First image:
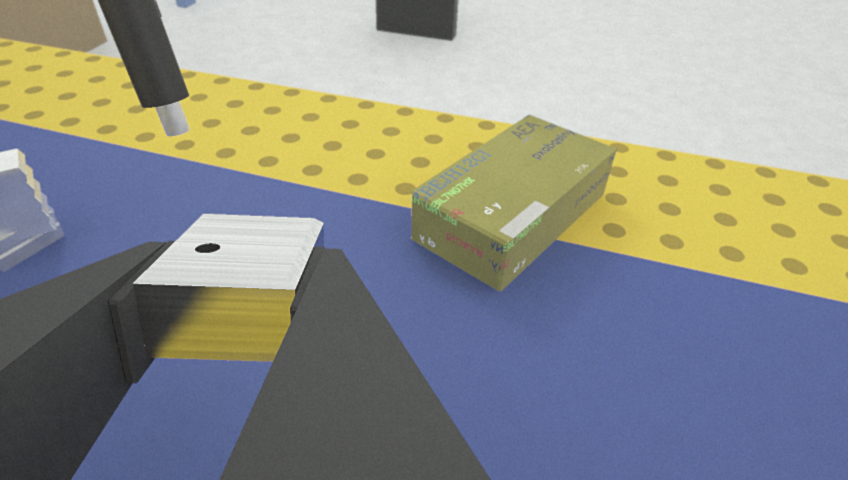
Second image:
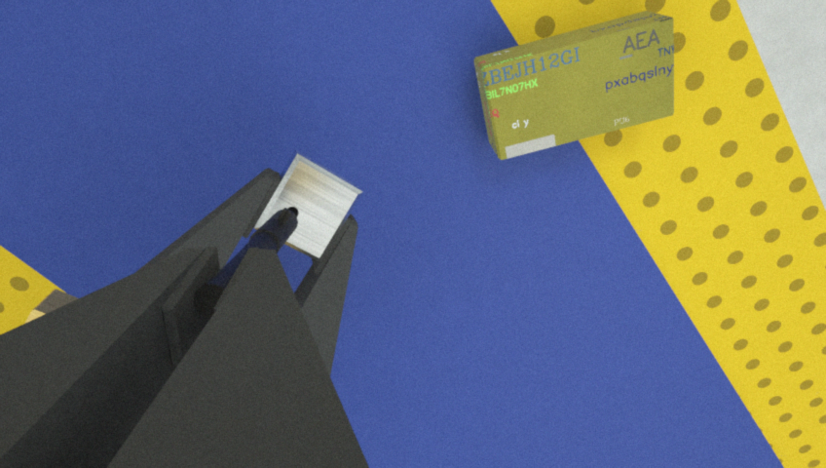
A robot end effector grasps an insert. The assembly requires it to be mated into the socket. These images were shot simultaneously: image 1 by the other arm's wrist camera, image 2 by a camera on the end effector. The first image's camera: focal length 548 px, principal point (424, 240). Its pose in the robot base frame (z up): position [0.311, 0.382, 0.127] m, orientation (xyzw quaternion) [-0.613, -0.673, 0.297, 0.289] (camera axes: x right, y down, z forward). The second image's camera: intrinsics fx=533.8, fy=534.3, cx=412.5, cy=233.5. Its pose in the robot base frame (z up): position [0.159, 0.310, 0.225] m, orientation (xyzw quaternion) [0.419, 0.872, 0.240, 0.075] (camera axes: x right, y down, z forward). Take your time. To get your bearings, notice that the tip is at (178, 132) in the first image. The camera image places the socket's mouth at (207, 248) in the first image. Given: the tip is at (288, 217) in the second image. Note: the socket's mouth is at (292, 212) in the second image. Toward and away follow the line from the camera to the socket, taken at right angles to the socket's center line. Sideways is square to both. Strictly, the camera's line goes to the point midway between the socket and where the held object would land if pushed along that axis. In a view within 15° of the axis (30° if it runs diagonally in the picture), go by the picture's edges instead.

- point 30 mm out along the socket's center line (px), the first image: (187, 75)
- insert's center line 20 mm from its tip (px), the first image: (128, 4)
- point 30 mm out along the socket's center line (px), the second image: (297, 234)
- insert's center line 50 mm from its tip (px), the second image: (243, 267)
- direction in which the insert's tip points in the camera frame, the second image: [-0.03, -0.24, 0.97]
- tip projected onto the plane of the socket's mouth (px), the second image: (285, 204)
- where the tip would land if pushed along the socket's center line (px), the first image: (192, 244)

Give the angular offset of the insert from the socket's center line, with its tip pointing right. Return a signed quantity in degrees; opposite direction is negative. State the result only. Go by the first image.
13

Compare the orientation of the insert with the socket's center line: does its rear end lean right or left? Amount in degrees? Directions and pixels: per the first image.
left, 13°

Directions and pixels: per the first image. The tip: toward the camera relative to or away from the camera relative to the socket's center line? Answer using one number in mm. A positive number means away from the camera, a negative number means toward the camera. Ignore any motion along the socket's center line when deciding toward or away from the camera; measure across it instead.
2.6

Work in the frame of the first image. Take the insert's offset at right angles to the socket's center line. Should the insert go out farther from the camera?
No

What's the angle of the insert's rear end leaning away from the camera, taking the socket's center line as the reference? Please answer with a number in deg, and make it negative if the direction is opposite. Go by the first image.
-1
